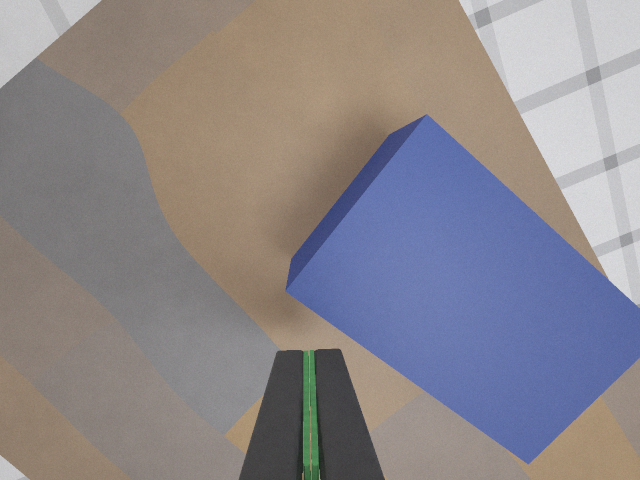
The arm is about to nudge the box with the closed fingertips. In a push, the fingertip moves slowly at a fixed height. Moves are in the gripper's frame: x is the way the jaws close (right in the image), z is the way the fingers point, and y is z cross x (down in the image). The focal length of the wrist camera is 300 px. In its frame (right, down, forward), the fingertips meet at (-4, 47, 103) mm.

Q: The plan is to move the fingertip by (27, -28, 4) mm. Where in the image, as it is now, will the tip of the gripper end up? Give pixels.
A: (388, 295)

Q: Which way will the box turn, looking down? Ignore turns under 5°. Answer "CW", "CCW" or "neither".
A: CW

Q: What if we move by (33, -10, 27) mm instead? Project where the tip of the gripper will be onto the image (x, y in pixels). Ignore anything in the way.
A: (385, 305)
